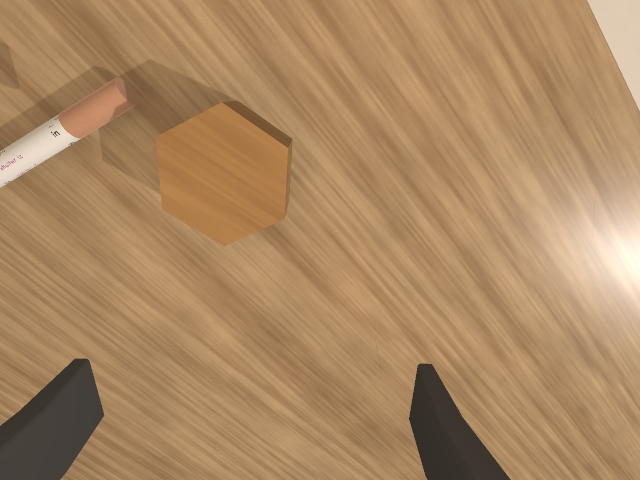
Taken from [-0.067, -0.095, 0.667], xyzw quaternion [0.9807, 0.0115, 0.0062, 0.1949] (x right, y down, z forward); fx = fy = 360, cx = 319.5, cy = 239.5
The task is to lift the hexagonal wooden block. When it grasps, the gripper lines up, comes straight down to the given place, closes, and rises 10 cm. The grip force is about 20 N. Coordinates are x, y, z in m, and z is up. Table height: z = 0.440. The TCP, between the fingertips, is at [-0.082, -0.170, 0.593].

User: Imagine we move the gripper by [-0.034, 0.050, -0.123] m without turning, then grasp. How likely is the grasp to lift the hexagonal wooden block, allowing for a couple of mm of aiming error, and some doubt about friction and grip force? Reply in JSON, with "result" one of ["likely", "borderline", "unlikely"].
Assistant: {"result": "likely"}

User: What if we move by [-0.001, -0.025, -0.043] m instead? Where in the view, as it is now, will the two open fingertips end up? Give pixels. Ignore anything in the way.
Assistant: [166, 354] and [376, 357]

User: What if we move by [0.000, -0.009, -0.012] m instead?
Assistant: [125, 381] and [399, 385]
